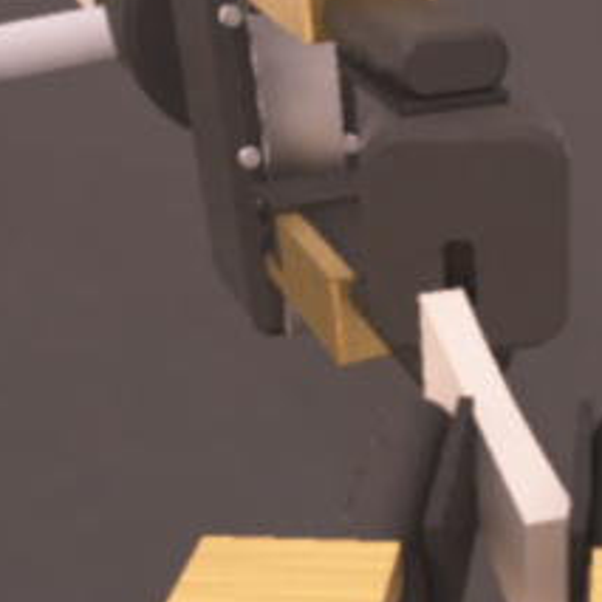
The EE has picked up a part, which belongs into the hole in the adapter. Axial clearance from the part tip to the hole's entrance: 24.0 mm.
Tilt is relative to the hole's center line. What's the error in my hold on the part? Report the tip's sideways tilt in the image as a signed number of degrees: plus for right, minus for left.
-14°
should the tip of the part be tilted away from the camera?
yes
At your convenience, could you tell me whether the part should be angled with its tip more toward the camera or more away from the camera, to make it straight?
Away
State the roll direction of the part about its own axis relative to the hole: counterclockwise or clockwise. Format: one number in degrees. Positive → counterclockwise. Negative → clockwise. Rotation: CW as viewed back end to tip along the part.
0
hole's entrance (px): (459, 274)
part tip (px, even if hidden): (433, 331)
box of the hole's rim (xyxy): [442, 239, 476, 308]
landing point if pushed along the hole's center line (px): (436, 272)
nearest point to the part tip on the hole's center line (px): (459, 333)
